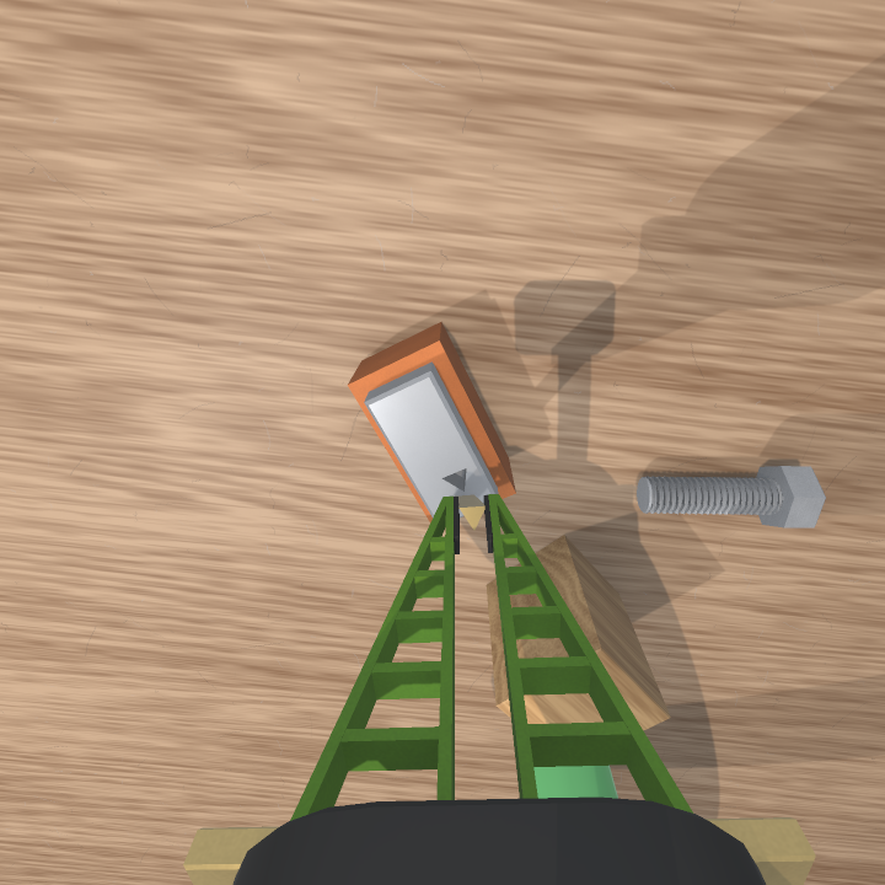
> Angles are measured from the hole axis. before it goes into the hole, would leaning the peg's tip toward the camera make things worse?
no

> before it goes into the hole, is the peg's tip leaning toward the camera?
no

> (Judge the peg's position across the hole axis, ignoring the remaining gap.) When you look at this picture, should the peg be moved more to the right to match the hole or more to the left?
left

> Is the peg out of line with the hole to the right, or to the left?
right

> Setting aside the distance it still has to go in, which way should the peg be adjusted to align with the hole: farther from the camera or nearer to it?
Nearer

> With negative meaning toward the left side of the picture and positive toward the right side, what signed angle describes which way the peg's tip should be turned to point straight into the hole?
+4°

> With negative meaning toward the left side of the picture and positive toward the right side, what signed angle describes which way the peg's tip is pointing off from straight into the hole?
-4°

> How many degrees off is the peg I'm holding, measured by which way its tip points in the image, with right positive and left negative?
-4°

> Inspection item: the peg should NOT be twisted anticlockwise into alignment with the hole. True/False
False

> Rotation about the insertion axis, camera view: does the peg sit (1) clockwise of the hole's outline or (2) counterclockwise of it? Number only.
1
